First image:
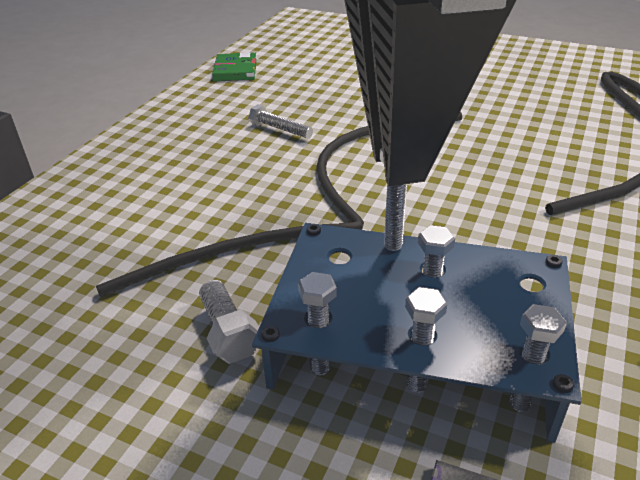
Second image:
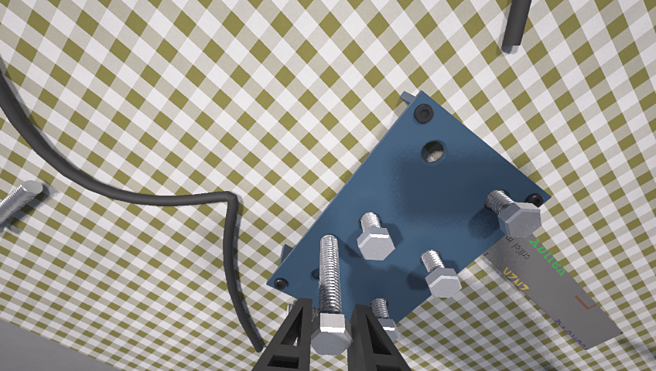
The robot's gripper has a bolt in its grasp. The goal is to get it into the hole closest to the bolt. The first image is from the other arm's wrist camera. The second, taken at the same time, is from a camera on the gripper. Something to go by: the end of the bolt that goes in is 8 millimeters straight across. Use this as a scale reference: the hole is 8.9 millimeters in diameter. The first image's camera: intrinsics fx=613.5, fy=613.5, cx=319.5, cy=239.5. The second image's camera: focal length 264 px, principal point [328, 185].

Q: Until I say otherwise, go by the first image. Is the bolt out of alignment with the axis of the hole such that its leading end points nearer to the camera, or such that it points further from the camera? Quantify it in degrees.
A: 0.0°

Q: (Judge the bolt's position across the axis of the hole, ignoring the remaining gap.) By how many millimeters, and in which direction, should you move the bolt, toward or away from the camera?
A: 6 mm toward the camera

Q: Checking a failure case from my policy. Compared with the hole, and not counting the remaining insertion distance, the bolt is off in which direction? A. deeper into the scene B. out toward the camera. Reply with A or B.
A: A

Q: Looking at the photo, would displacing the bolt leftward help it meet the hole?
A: Yes

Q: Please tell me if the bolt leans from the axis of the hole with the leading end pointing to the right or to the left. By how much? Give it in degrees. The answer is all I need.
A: 0.0°
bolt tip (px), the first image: [393, 245]
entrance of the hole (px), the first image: [339, 255]
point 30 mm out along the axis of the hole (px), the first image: [339, 197]
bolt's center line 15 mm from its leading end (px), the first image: [394, 217]
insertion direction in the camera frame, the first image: [0.02, 0.78, 0.62]
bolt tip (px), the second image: [329, 241]
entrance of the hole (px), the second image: [320, 276]
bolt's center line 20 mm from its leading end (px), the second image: [329, 274]
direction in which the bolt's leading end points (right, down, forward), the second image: [-0.01, -0.45, 0.89]
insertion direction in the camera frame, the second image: [-0.01, -0.45, 0.89]
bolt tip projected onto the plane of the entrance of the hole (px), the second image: [329, 239]
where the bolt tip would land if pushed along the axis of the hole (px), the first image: [392, 248]
